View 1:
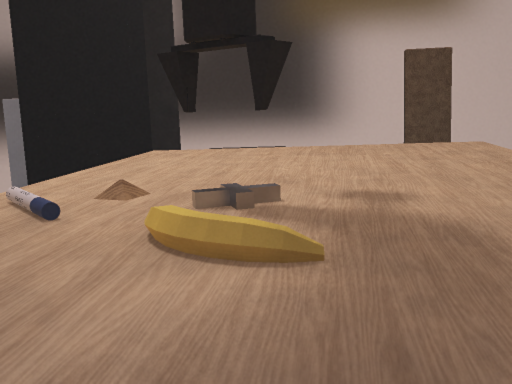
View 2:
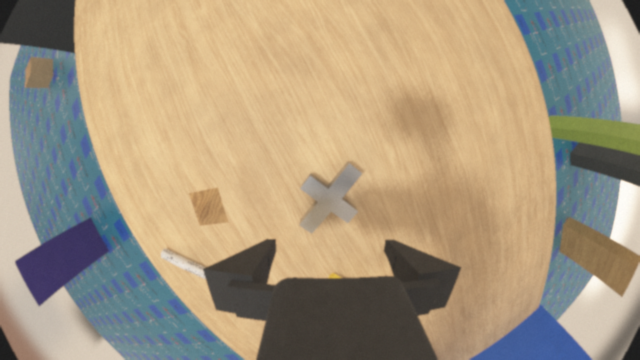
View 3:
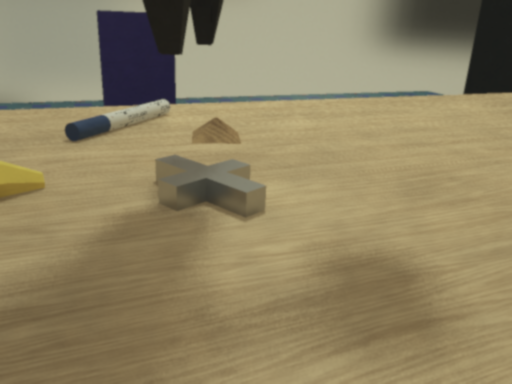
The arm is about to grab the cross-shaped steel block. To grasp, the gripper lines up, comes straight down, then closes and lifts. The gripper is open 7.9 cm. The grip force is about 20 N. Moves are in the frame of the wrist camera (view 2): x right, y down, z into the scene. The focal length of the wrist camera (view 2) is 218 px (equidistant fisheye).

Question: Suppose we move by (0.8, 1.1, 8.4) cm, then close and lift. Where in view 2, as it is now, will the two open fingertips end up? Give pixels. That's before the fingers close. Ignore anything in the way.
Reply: (298, 232) and (369, 232)

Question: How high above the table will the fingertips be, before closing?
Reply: 0.8 cm

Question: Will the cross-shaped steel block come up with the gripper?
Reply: No.

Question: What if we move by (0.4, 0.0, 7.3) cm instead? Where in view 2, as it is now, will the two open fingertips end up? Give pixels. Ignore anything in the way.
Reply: (293, 224) and (368, 225)

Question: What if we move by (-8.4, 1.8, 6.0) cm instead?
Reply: (213, 239) and (283, 245)

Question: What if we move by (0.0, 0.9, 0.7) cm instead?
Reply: (278, 253) and (380, 253)

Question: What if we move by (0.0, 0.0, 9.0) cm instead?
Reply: (291, 222) and (361, 222)
